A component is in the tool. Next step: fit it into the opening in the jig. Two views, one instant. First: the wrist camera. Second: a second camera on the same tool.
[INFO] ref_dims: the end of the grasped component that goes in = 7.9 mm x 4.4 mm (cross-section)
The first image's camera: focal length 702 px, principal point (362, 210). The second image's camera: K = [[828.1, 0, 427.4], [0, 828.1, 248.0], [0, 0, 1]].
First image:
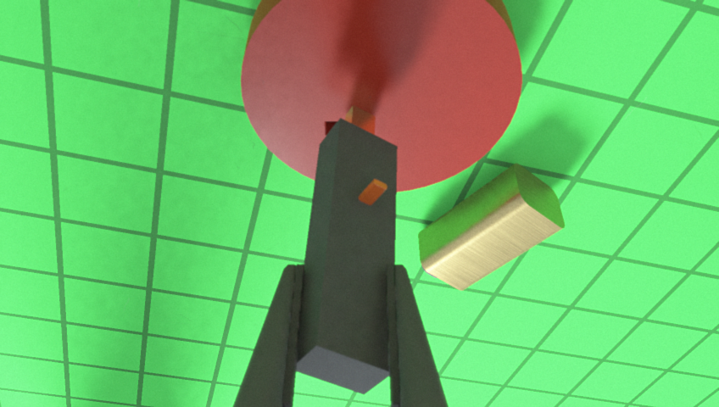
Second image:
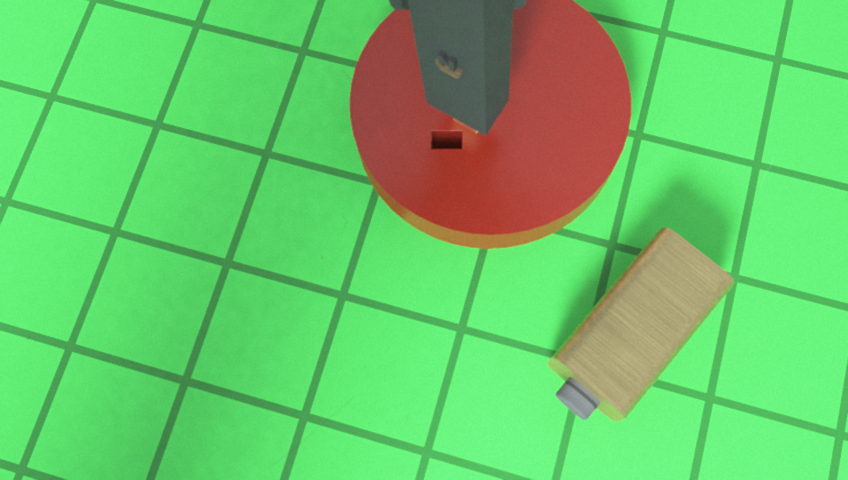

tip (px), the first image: (360, 115)
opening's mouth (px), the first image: (339, 128)
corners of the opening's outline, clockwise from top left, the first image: (324, 121), (354, 121), (354, 135), (325, 135)
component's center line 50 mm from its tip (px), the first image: (351, 241)
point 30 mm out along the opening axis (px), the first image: (337, 198)
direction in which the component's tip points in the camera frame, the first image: [0.05, -0.73, 0.68]
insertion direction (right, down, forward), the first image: [0.00, -0.73, 0.68]
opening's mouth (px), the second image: (446, 139)
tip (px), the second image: (468, 121)
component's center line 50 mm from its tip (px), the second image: (463, 35)
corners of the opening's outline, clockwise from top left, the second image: (431, 130), (462, 130), (462, 148), (431, 148)
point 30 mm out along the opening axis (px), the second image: (446, 94)
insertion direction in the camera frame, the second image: [0.03, 0.26, 0.97]
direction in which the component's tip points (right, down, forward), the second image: [0.08, 0.25, 0.97]
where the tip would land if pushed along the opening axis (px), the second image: (468, 121)
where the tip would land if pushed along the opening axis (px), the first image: (360, 114)
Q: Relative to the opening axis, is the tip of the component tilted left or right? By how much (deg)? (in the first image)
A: right, 3°
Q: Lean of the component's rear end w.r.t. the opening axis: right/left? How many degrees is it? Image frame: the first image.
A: left, 3°
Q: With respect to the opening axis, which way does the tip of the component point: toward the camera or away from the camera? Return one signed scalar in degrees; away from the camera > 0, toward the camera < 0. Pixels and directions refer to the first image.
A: 0
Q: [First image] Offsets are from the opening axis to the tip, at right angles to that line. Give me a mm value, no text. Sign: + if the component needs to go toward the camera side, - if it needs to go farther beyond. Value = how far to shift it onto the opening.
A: -6
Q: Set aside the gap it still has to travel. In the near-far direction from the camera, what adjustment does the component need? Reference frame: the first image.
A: Move it farther from the camera.
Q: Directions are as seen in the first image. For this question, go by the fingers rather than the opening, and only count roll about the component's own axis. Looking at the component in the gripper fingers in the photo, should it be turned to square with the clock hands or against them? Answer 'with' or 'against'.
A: against
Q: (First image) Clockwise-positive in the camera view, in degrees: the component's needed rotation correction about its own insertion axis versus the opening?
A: -32°
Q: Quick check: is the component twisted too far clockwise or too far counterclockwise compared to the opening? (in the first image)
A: clockwise
